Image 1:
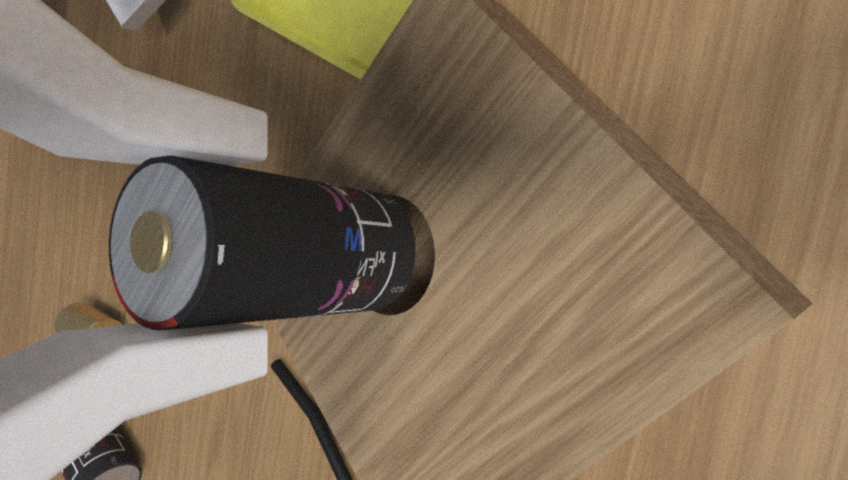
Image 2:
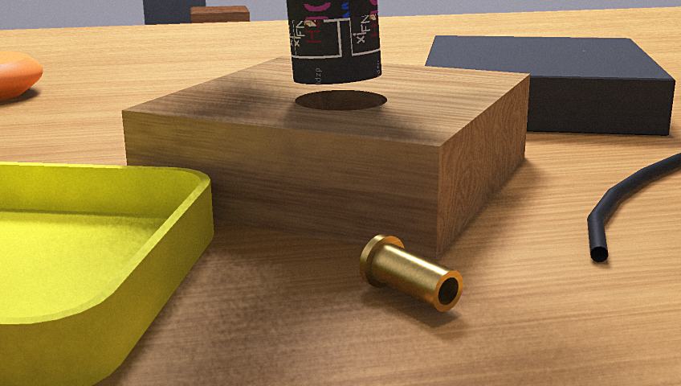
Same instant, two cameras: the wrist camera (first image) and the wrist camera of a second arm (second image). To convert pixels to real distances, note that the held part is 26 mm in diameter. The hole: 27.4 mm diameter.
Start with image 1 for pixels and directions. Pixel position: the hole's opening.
(386, 254)

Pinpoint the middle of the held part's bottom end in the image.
(367, 250)

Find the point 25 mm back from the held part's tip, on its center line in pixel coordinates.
(281, 247)

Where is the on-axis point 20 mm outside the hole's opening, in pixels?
(320, 256)

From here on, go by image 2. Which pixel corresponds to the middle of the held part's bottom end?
(337, 78)

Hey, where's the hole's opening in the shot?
(341, 99)

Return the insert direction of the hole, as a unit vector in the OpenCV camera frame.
[0.01, 0.94, 0.33]

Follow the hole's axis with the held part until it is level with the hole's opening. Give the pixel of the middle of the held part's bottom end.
(337, 99)

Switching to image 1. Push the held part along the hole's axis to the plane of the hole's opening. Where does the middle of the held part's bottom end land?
(387, 250)

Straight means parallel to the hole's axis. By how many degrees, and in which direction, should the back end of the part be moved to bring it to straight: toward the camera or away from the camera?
5°, away from the camera

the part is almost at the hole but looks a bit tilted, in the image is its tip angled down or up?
its tip is angled down.
